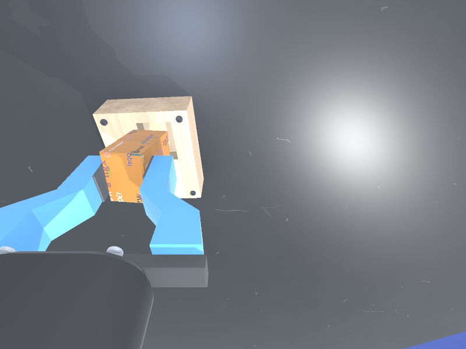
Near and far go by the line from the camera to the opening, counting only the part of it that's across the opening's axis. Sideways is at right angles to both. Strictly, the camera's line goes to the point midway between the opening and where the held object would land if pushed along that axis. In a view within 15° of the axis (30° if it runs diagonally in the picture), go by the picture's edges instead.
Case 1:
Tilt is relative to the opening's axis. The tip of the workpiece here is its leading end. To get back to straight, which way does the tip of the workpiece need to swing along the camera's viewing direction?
Toward the camera
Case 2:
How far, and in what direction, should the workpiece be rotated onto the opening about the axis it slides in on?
3 degrees counterclockwise
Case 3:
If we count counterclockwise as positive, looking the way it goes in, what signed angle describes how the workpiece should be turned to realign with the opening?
3°
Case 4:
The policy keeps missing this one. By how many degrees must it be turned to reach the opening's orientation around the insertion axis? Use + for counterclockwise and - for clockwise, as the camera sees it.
3°
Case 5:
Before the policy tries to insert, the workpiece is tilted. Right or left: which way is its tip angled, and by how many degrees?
Right, 11 degrees
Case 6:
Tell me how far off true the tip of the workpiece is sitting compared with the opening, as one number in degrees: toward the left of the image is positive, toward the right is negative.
-11°
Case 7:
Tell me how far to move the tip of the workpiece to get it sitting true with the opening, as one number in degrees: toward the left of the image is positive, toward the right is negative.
11°
